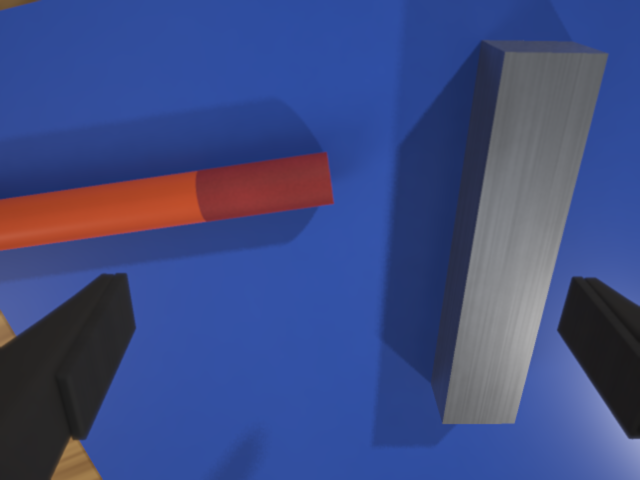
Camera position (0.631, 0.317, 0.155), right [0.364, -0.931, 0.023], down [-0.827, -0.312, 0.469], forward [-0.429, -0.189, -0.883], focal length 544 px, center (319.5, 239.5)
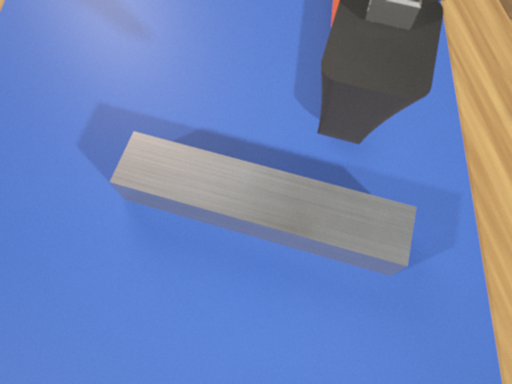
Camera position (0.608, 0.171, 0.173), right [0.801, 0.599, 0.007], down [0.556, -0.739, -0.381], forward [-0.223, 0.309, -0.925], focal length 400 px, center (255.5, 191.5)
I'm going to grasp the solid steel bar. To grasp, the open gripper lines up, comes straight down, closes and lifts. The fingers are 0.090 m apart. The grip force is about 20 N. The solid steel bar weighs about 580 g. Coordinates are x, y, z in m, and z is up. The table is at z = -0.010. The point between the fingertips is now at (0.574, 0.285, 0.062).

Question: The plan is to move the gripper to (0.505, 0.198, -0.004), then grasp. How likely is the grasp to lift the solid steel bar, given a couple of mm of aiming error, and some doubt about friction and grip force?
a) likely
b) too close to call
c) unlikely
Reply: b

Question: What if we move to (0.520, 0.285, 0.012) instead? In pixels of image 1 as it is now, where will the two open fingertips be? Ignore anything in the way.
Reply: (139, 342) and (411, 344)

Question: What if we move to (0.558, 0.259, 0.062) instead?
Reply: (233, 388) and (622, 388)

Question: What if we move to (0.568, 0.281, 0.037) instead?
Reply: (172, 269) and (525, 272)

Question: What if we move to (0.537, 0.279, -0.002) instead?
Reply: (178, 285) and (441, 287)

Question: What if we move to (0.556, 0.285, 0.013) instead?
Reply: (165, 254) and (464, 257)

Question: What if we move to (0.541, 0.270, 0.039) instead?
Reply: (185, 361) and (510, 362)

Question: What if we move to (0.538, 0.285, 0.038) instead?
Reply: (128, 353) and (456, 355)
